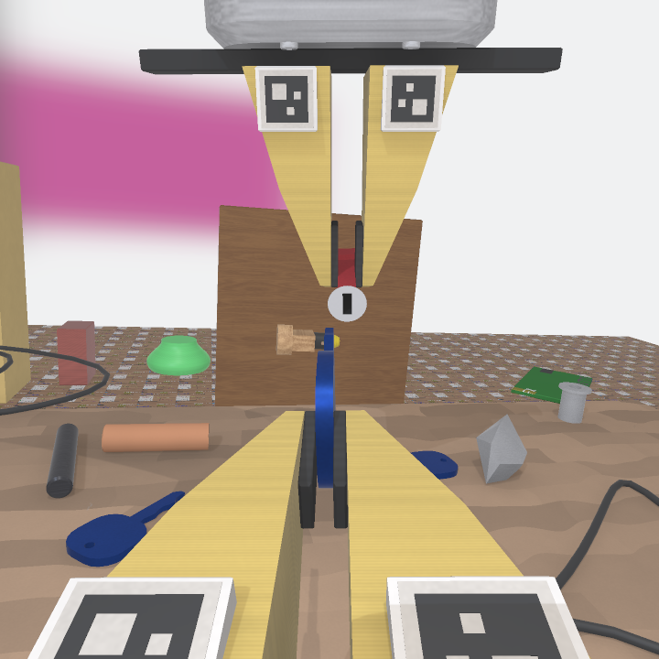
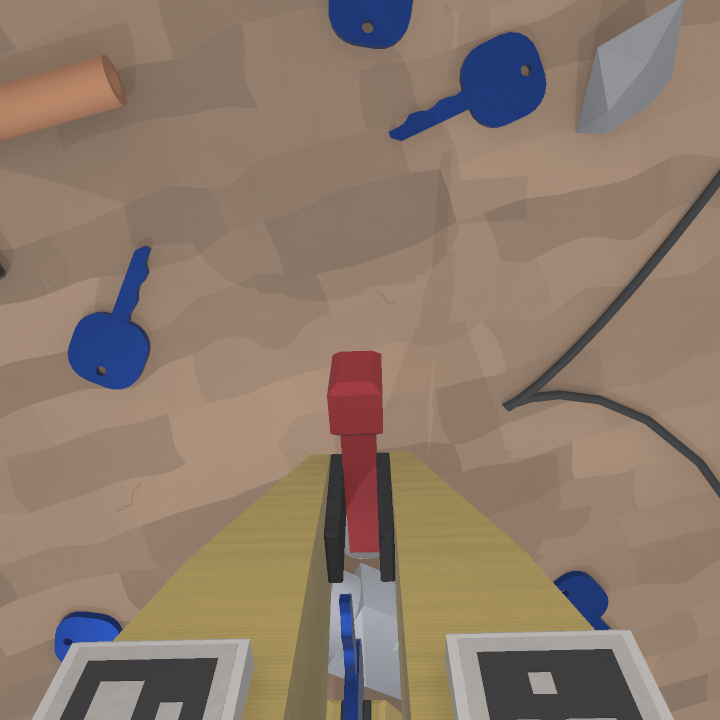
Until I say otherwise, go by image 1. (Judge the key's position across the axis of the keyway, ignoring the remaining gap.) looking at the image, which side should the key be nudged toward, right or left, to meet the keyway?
right

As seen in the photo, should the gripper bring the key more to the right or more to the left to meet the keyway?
It should bring it more to the right.
